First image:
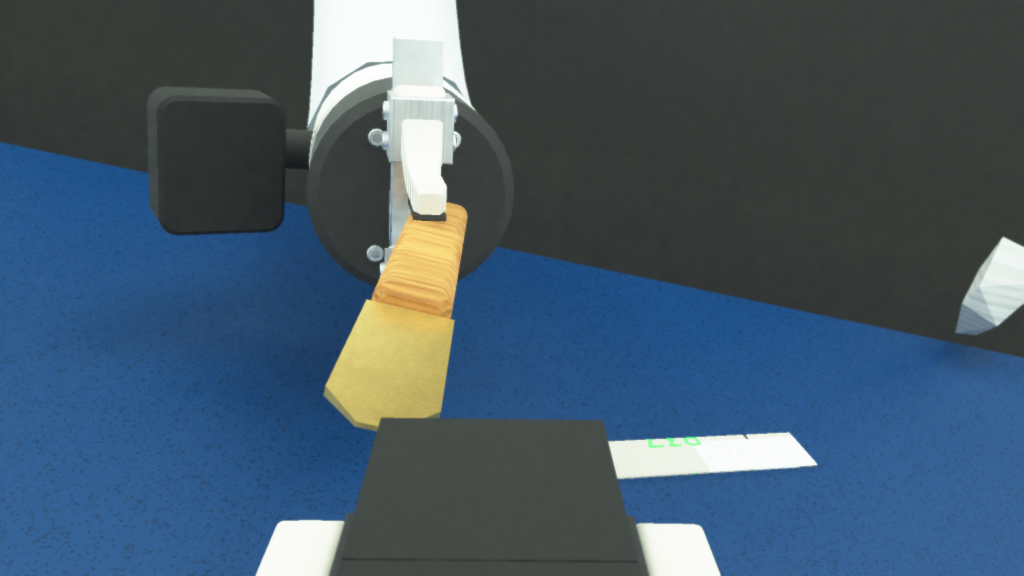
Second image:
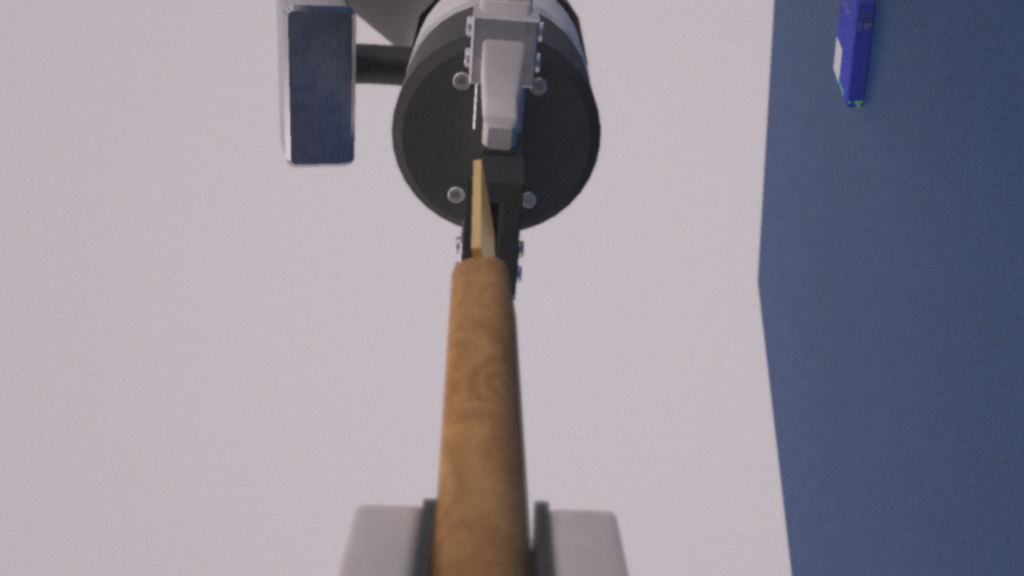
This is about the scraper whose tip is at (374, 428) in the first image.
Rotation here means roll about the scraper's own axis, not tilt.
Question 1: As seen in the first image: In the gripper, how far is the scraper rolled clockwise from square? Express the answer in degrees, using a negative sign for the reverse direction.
11
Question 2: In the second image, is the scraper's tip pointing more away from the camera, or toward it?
Away
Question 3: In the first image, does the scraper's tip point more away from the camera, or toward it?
Toward
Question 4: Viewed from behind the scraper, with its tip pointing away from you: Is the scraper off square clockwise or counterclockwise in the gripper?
Counterclockwise
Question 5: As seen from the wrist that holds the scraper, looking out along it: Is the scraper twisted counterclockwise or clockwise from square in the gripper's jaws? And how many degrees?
11° counterclockwise
